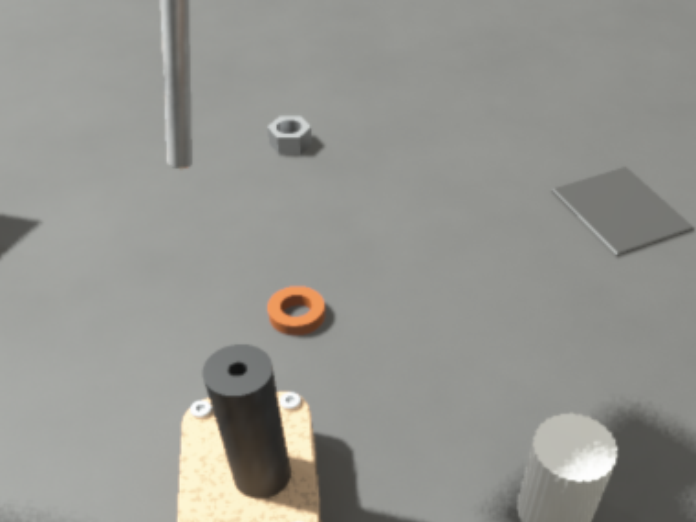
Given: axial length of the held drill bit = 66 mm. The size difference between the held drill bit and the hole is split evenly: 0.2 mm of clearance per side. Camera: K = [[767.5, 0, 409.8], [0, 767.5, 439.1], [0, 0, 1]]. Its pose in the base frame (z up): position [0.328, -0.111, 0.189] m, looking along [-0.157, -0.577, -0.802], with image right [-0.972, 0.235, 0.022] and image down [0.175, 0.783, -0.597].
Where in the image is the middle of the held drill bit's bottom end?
(179, 164)
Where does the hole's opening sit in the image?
(237, 369)
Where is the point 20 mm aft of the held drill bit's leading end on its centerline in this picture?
(176, 40)
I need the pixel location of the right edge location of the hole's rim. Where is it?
(247, 367)
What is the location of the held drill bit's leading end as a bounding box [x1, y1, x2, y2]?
[169, 160, 189, 169]
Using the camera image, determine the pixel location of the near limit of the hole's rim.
(239, 376)
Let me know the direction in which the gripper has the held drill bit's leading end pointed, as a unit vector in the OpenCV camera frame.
[-0.17, 0.73, 0.66]
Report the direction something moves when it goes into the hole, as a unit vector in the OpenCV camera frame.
[-0.02, 0.60, 0.80]
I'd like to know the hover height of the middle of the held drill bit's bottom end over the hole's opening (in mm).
53.0 mm
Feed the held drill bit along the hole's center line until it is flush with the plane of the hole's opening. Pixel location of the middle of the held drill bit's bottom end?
(230, 370)
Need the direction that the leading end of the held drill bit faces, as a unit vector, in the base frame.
[0.19, 0.15, -0.97]
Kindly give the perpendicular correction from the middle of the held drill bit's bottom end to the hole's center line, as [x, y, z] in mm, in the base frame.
[-1.6, -0.1, 0.0]
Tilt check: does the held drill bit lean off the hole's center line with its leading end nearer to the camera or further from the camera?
Nearer
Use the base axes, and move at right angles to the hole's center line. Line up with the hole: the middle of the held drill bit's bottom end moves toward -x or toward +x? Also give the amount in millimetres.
-x, 1.6 mm
